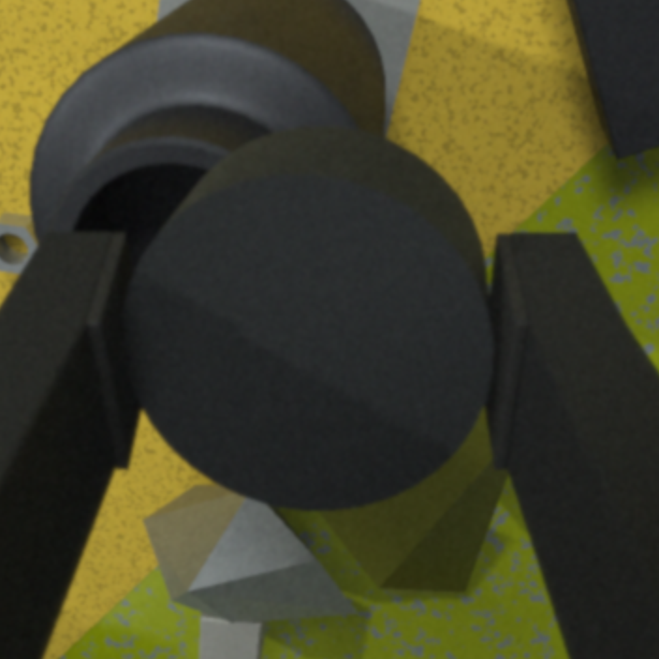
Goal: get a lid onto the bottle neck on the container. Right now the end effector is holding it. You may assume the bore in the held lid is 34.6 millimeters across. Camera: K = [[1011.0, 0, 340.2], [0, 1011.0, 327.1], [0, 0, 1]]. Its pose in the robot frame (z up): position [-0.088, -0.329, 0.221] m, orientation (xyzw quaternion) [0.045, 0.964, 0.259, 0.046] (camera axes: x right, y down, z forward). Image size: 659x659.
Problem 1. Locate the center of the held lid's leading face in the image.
(326, 283)
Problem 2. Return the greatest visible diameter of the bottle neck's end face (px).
258 px
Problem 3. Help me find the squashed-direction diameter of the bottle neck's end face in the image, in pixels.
231 px
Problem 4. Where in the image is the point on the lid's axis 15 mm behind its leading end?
(310, 335)
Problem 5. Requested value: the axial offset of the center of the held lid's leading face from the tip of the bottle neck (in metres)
0.0023 m
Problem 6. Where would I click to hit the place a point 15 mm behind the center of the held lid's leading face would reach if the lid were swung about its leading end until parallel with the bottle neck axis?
(318, 336)
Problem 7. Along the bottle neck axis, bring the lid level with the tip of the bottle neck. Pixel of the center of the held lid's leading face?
(327, 276)
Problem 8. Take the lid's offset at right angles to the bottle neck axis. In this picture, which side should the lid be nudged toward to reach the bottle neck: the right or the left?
It should be nudged toward the left.
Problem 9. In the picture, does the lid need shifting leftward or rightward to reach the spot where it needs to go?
It needs shifting leftward.
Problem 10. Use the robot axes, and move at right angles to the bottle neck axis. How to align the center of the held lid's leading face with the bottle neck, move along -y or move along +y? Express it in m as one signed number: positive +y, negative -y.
-0.0025
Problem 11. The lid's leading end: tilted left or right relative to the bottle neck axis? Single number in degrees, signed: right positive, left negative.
3
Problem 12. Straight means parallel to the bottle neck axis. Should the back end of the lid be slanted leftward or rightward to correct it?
It should be slanted rightward.
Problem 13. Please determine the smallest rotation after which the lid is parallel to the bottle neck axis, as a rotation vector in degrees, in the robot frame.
[0, -3, 0]
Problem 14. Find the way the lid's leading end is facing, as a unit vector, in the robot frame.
[-0.02, 0.10, -0.99]
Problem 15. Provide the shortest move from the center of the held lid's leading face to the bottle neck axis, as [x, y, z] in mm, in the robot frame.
[18.3, -2.5, 0.3]
